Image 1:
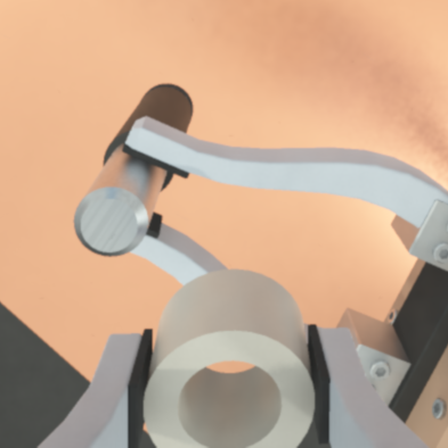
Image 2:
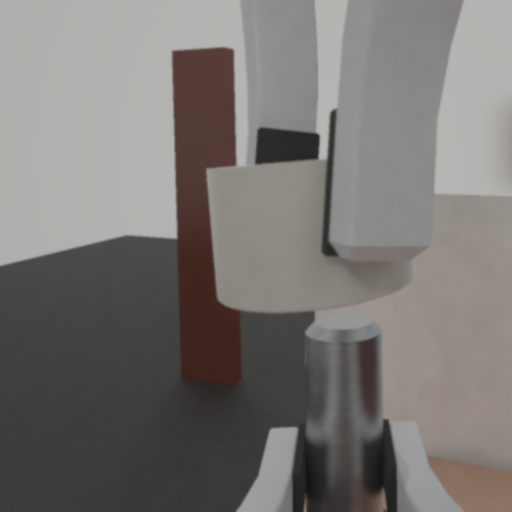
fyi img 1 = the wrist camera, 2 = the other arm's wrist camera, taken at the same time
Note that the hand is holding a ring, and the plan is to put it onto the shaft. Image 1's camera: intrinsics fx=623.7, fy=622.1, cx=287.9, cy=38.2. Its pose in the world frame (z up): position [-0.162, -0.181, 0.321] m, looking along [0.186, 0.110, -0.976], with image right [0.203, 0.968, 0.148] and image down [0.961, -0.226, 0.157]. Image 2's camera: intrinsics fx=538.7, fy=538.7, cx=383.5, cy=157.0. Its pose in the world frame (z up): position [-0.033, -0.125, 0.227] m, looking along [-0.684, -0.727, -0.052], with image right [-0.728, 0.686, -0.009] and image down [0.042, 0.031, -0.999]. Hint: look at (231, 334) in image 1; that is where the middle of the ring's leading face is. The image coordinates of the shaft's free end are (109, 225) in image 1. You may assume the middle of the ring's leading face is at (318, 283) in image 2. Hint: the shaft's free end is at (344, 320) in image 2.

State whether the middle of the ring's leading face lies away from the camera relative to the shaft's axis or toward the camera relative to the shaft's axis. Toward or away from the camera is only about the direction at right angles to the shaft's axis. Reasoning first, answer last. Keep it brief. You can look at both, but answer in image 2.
Image 2: leading end at (318, 283), shaft at (344, 320)
Image 1: leading end at (231, 334), shaft at (109, 225)
Let g be the gap along the axis, d the offset away from image 2's camera, and s the offset to the right in image 2
s ≈ -4.6 mm
In image 2 it looks 5.6 mm out along the axis: 0.97 g + 0.26 d + 0.01 s = 5.6
In image 1 it looks 32.1 mm across the axis (right is positive): -1.0 d - 0.02 s = 32.1
Solving: g = 14.4 mm, d = -32.0 mm
So: Toward
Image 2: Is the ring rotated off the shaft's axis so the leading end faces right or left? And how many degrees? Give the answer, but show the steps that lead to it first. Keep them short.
Leading end at (318, 283)
10 mm back along its center line: (313, 219)
If it were straight, that would be at (318, 219)
The difference has a component of 5.0 px left
At about 6.49 px/mm, that's 5.0 / 6.49 = 0.8 mm
Its tail end leans asin(0.8 / 10) = 5° that way, so its leading end points right
So: Right, 5°
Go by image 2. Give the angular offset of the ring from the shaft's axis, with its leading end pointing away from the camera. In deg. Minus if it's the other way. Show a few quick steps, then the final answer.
If it were straight, the ring would be seen about 79° from end-on
It's seen about 77° from end-on
Its tail end leans 79 - 77 = 2° toward the camera, so its leading end points away from the camera
So: 2
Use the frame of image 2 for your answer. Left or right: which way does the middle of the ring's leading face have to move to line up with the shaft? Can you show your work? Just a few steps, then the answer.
Leading end at (318, 283), shaft at (344, 320)
Gap along the axis ≈ 14.5 mm
Pushed straight on, it lands at (318, 378)
Its miss has a component of 24.9 px left
Scale that way ≈ 5.45 px/mm
Offset = 24.9 / 5.45 = 4.6 mm
So: Right
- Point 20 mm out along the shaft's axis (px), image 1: (87, 269)
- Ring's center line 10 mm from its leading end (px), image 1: (230, 369)
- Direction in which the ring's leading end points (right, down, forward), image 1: [-0.08, -0.20, 0.98]
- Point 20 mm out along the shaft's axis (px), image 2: (343, 227)
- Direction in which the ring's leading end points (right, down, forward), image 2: [0.08, 1.00, 0.01]
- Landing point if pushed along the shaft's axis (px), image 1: (232, 297)
